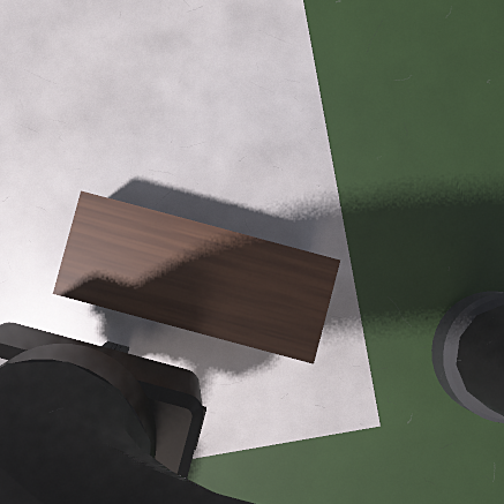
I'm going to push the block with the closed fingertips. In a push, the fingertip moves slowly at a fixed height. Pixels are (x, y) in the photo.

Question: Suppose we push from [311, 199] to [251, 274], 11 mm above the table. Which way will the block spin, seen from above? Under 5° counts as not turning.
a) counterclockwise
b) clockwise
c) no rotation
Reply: b
